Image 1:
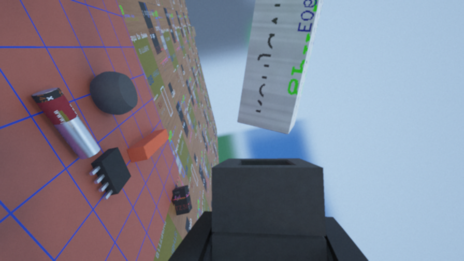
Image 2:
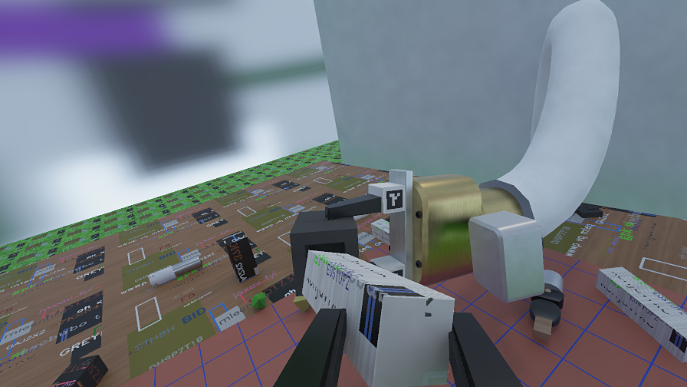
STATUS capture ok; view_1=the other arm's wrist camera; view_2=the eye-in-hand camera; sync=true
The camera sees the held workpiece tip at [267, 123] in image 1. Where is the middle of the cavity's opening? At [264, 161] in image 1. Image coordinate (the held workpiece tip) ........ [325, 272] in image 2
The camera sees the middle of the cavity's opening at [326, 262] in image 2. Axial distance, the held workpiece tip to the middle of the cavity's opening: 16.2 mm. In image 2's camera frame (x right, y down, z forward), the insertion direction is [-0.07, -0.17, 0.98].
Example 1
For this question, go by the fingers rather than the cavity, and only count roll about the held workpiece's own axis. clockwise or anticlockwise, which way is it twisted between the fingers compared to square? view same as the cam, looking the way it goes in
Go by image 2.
clockwise

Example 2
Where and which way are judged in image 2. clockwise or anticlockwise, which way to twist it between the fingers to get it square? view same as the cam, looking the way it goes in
anticlockwise

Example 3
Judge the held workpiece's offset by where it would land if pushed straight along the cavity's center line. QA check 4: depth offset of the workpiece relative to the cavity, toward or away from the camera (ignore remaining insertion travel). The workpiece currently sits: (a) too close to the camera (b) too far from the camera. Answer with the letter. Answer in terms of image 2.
a

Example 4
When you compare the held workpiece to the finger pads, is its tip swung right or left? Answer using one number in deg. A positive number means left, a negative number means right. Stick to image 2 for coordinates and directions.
+28.6

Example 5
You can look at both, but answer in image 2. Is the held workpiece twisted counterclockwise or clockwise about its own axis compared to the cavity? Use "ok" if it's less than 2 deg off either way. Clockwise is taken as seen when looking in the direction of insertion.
Clockwise

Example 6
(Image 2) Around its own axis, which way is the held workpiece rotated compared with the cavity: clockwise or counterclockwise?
Clockwise

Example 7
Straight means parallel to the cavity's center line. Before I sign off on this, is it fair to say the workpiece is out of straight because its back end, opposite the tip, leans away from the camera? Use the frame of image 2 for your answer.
No

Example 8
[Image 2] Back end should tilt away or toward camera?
away
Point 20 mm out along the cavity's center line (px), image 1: [263, 115]
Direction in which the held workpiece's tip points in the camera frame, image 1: [-0.15, 0.95, 0.27]
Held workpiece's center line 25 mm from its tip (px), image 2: [341, 285]
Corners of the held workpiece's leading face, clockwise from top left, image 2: [308, 249], [347, 253], [341, 294], [301, 293]
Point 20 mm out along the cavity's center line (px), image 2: [325, 279]
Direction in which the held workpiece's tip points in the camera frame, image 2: [-0.36, 0.05, 0.93]
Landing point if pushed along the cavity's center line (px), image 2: [325, 259]
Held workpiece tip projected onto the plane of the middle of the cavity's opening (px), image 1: [268, 161]
